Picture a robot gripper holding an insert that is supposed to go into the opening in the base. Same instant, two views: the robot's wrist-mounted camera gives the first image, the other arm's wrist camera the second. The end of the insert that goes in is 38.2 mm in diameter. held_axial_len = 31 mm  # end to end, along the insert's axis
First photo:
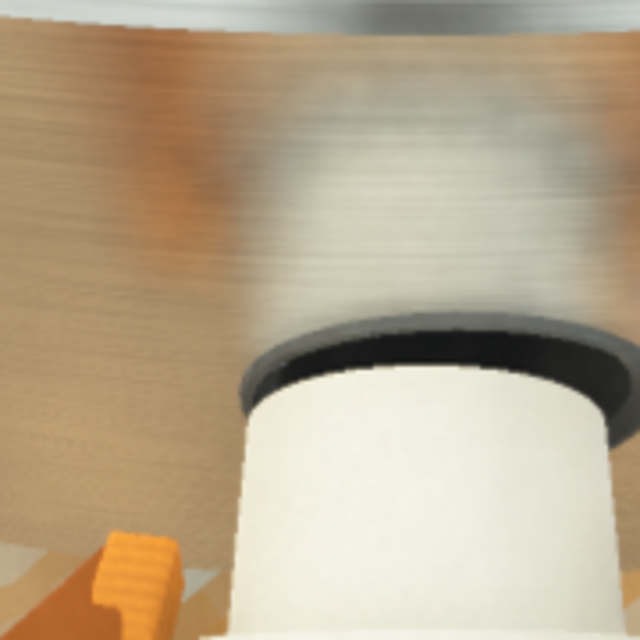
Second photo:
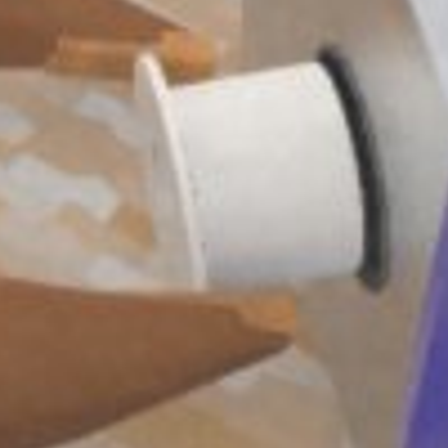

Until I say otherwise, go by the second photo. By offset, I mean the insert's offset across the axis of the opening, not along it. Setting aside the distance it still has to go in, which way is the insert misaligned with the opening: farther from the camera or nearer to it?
Farther
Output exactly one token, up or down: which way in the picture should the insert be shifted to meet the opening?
down
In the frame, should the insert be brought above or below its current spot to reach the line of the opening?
Below
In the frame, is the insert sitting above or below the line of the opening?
Above
